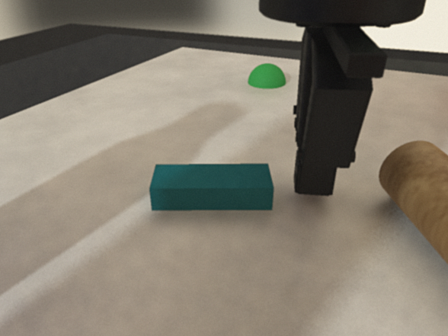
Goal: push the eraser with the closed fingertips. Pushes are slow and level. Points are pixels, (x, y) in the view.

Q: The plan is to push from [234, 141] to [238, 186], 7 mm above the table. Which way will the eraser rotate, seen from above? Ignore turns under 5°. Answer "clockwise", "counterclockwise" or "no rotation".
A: clockwise
